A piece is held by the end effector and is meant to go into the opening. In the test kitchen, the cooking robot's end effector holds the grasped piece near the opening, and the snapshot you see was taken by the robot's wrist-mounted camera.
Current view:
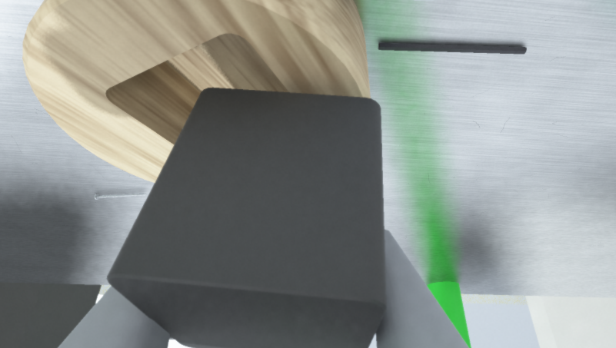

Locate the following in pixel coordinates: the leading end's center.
[293, 155]

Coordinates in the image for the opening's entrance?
[223, 119]

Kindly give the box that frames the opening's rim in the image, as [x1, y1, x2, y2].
[97, 26, 328, 172]

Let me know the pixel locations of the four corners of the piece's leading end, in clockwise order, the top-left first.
[196, 85], [383, 97], [363, 205], [231, 195]

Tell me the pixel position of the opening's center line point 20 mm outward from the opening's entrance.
[213, 167]

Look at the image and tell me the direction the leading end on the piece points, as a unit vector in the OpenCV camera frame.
[0.09, -0.77, 0.64]

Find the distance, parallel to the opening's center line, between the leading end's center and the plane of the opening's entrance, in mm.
11.4 mm

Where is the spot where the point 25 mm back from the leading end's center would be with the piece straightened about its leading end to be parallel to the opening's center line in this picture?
[289, 221]

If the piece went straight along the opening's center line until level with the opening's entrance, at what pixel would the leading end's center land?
[294, 129]

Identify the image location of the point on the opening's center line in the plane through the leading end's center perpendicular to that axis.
[218, 145]

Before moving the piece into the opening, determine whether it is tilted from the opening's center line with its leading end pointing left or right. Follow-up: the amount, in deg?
7.0° right

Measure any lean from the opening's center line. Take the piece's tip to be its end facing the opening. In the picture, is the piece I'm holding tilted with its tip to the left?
No

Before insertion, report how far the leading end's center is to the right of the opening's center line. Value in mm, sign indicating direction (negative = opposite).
25.7

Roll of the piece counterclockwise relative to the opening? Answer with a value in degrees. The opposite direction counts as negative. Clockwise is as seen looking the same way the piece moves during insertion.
-26.4

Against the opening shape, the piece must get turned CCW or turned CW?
CCW

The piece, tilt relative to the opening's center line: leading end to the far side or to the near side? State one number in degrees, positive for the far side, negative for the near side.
8.0

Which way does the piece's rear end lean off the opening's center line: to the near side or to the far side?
Near side
